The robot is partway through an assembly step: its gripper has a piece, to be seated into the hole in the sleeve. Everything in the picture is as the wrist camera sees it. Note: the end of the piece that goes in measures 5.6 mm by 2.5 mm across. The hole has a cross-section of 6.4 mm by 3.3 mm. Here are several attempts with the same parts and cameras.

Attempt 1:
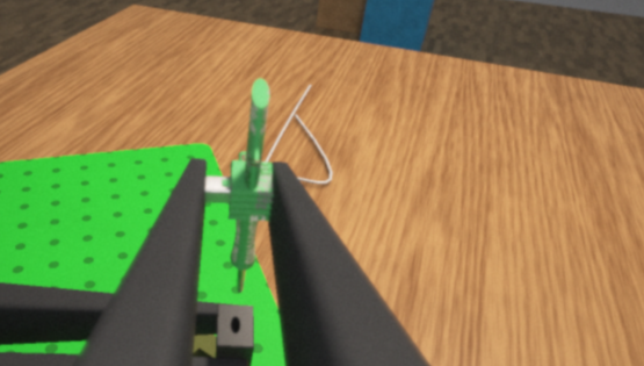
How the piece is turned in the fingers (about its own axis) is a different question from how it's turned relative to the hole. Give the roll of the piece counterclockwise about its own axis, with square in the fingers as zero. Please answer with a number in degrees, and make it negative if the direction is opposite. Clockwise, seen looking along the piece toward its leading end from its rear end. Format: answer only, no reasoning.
0
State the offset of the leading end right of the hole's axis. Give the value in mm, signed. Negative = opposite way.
0.0
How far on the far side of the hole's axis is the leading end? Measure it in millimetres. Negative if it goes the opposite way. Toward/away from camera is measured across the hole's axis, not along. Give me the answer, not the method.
0.0
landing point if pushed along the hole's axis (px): [235, 324]
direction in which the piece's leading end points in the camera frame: [-0.02, 0.67, 0.74]

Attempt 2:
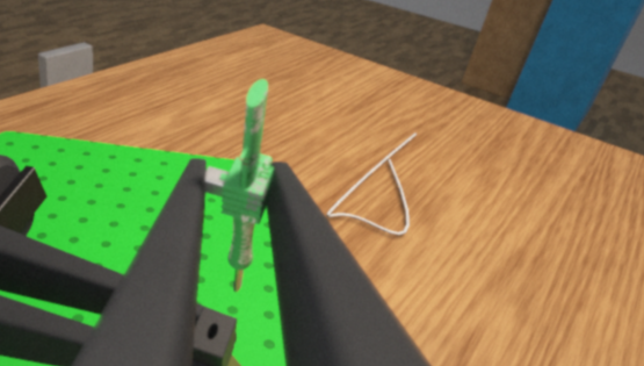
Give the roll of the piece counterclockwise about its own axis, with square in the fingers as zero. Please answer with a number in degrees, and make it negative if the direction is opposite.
-18
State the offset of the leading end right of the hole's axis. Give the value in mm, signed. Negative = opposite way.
7.1
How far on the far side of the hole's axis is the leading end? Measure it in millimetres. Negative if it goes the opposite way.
2.1
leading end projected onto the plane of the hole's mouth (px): [233, 327]
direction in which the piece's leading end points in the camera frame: [-0.02, 0.67, 0.74]

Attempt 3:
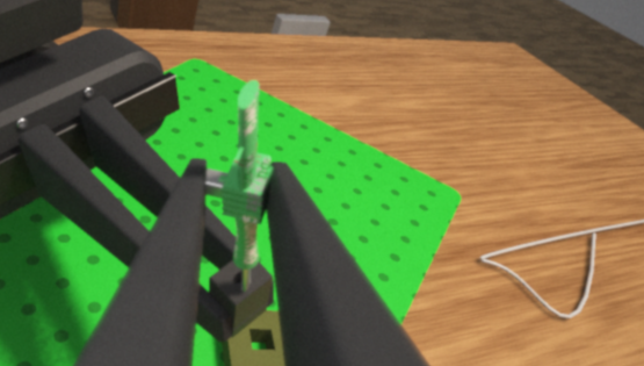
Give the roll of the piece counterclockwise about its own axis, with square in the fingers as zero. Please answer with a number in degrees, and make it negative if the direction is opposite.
-17
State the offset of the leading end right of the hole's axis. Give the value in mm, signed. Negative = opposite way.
1.8
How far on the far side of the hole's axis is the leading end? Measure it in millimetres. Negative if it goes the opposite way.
-3.6
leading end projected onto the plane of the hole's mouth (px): [245, 287]
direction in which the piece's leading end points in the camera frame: [0.04, 0.66, 0.75]
